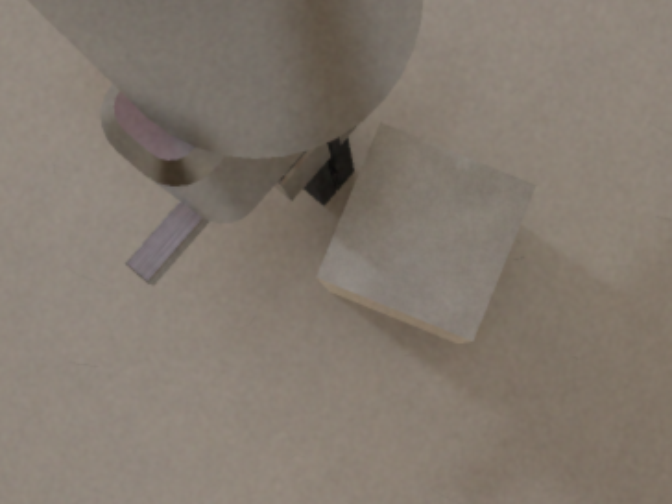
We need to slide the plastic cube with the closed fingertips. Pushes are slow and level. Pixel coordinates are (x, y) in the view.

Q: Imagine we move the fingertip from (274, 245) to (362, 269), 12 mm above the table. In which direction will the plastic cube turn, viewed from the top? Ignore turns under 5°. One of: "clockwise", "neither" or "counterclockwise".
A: counterclockwise
